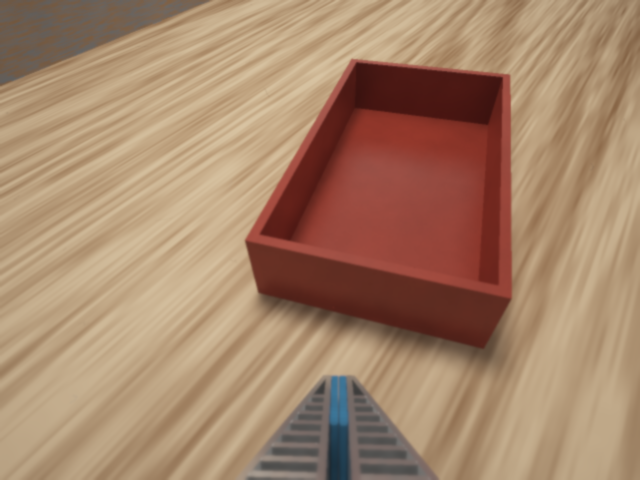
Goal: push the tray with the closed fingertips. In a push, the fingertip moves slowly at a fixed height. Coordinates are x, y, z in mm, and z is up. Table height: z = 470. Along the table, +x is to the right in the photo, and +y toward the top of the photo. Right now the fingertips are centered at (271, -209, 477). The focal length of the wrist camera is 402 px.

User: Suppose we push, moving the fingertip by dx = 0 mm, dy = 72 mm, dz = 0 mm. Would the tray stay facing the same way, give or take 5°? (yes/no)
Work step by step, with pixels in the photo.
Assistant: The push goes from (338, 401) to (332, 238).
In the photo, it goes mostly up.
The center of mass is at (400, 177). Projected to the push's height, it's at (399, 183).
The push's line passes left of the center of mass.
Pushing up, left of the center of mass, turns it clockwise.
Answer: no
